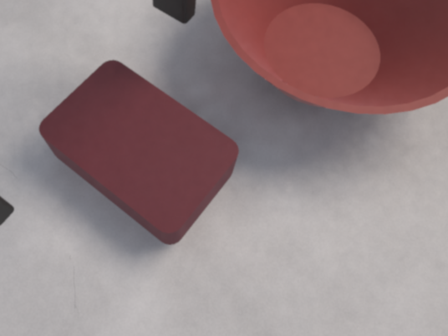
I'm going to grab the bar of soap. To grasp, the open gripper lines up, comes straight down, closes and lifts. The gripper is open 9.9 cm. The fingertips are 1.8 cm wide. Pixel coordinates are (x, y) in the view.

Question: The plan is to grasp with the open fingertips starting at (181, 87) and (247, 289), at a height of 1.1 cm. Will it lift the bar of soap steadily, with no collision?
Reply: No.
